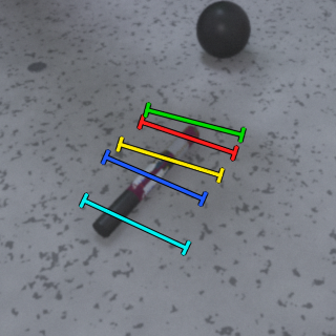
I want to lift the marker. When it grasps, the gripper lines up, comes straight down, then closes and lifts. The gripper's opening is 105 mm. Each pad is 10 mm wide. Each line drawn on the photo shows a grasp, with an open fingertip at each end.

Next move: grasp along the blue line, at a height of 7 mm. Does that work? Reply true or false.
true
